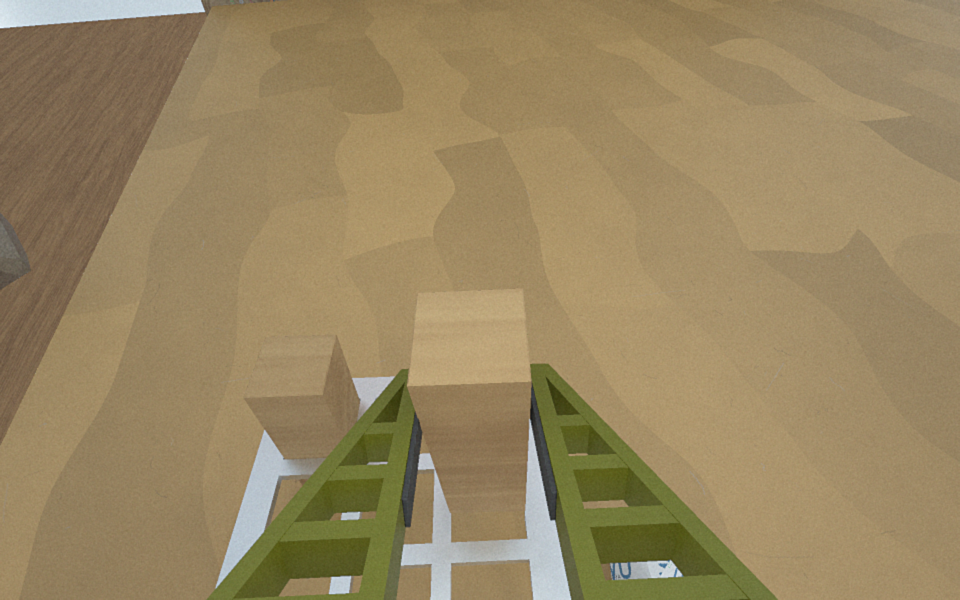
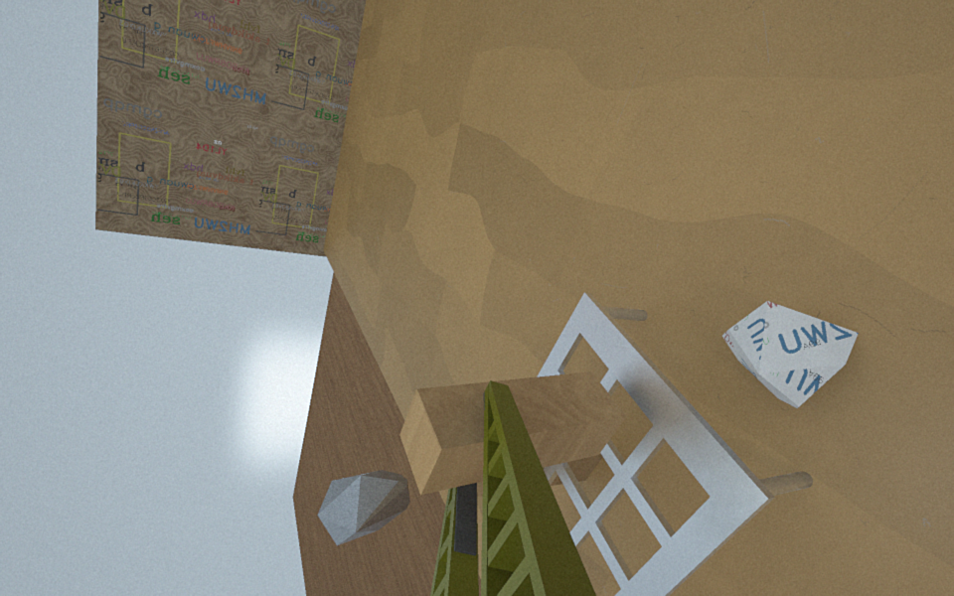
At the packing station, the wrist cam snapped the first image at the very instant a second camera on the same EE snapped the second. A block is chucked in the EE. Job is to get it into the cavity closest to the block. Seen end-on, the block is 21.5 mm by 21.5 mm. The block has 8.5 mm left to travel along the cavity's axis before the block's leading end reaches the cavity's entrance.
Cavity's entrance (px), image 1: (487, 501)
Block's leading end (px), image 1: (486, 474)
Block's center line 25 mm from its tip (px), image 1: (482, 438)
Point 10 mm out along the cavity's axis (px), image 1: (487, 488)
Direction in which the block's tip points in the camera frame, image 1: [0.05, 0.66, 0.75]
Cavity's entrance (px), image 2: (619, 421)
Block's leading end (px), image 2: (595, 412)
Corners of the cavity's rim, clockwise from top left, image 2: (616, 379), (653, 425), (621, 465), (590, 418)
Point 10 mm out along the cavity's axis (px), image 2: (599, 423)
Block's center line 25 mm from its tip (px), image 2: (542, 421)
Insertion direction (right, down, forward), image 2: [0.87, 0.08, 0.49]
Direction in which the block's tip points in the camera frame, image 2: [0.86, 0.01, 0.51]
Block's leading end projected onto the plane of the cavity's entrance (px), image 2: (612, 411)
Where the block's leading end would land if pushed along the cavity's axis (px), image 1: (487, 486)

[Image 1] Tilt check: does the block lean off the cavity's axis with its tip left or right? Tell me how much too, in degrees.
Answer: 2° right

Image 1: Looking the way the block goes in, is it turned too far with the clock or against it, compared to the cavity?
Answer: With it

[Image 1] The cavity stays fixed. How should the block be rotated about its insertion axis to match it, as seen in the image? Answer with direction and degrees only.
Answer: counterclockwise 2 degrees

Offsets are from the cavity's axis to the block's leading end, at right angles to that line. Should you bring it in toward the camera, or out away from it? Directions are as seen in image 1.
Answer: In toward the camera

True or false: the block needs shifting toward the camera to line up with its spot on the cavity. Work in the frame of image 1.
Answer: True

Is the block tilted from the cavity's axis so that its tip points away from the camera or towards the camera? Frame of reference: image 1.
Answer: Away

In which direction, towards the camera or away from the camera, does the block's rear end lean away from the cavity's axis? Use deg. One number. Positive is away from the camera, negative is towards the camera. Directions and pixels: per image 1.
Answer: -3

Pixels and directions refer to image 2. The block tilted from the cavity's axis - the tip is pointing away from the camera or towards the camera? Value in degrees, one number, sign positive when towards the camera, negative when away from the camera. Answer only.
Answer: 0
